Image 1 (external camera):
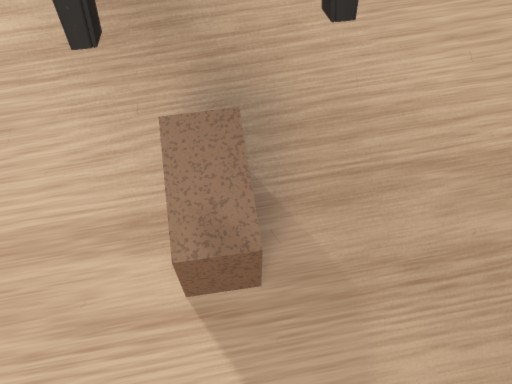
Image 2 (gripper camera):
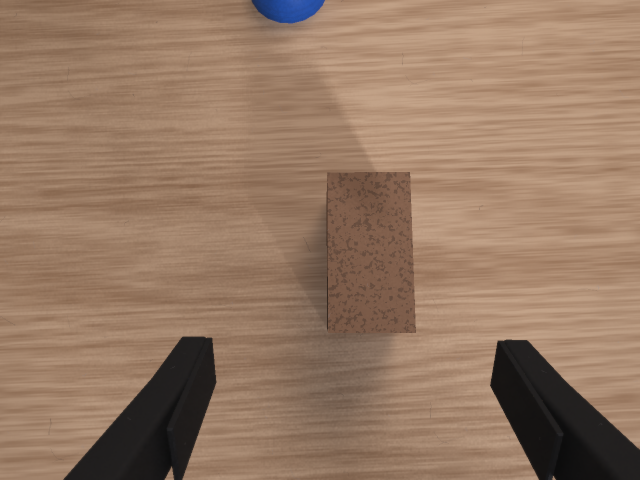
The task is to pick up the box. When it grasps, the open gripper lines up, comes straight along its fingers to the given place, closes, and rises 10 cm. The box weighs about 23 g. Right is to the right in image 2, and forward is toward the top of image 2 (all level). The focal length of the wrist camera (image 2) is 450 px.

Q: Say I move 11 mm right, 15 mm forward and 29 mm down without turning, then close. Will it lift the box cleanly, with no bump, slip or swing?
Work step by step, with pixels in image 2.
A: Open fingertips: (268, 308) and (492, 310)
Their height above the table: 58 mm
Way in: clear.
Between the pads: nothing. They close 9 mm short of it.
Answer: No

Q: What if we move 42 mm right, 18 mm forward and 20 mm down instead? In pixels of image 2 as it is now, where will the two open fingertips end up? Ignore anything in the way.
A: (359, 297) and (596, 299)

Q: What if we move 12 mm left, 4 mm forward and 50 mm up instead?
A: (77, 362) and (530, 367)

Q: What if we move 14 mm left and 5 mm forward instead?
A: (167, 343) and (443, 345)

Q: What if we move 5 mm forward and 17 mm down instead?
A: (228, 339) and (472, 341)
